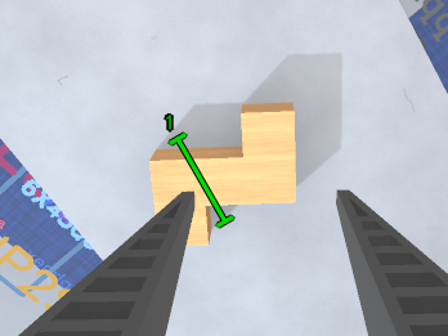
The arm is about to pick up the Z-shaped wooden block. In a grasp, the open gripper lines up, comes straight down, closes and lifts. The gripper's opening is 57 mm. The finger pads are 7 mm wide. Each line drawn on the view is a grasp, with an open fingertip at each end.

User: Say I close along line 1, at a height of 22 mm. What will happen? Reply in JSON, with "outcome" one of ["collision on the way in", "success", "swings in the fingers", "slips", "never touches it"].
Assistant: {"outcome": "never touches it"}
